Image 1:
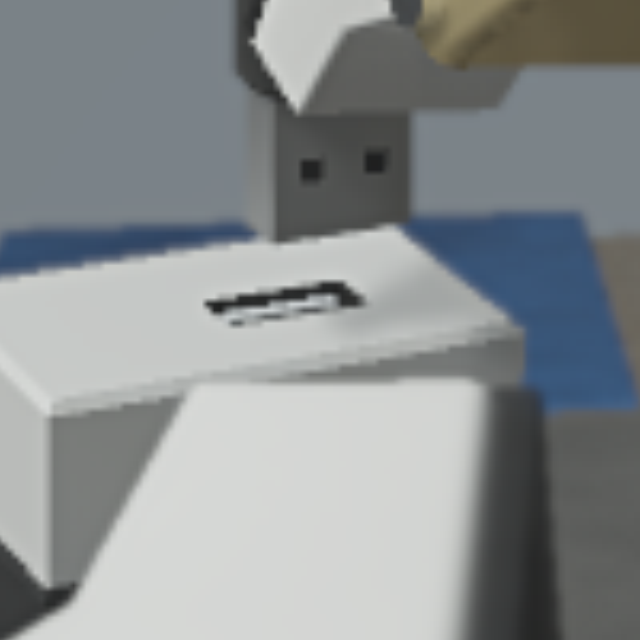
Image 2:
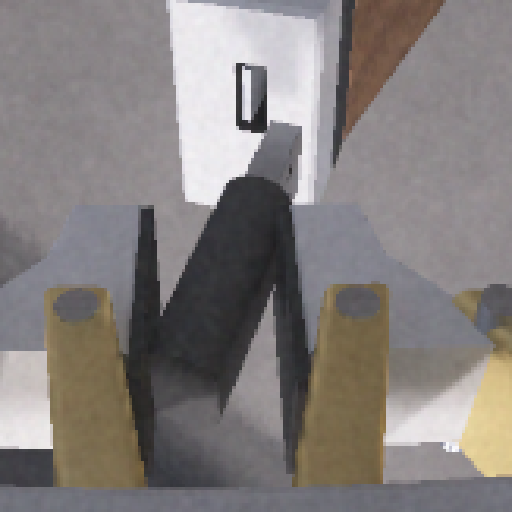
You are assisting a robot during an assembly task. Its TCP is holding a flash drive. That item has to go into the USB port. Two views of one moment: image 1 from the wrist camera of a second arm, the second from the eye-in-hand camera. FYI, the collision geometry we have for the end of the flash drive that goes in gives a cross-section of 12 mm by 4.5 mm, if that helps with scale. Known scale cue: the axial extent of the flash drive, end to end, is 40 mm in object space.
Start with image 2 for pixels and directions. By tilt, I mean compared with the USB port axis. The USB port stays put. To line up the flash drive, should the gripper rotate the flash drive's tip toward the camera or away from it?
Rotate the tip 2° away from the camera.

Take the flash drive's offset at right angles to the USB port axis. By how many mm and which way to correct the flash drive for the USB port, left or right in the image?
7.7 mm left
